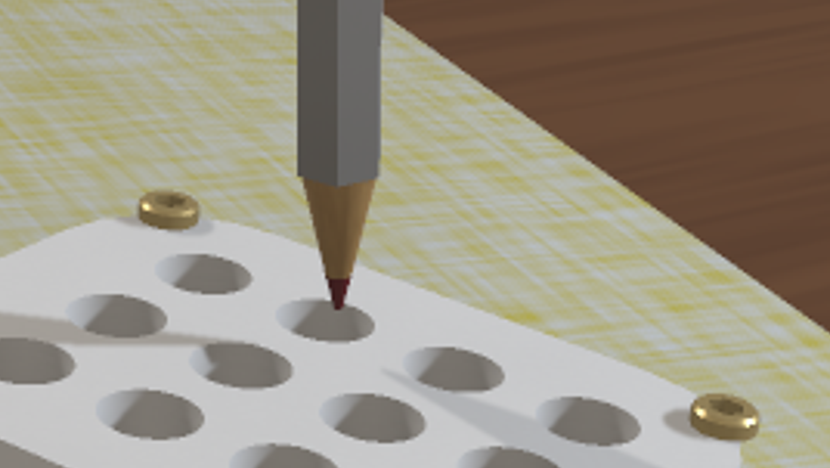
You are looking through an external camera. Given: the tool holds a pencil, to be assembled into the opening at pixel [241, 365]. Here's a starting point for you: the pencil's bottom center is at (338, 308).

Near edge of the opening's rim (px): (237, 387)
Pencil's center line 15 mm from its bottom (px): (339, 171)
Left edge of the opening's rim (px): (189, 358)
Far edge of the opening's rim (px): (244, 343)
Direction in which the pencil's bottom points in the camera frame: [0.00, 0.94, 0.35]
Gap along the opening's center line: 4.7 mm
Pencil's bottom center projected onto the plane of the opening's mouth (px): (332, 351)
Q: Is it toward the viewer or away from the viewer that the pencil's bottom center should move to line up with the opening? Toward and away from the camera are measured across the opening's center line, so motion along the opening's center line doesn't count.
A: Toward
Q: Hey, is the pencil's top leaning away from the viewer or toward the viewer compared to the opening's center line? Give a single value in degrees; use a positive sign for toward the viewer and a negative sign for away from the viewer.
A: 4
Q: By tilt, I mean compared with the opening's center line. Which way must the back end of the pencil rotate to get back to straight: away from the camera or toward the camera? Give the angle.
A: Away from the camera, 4°
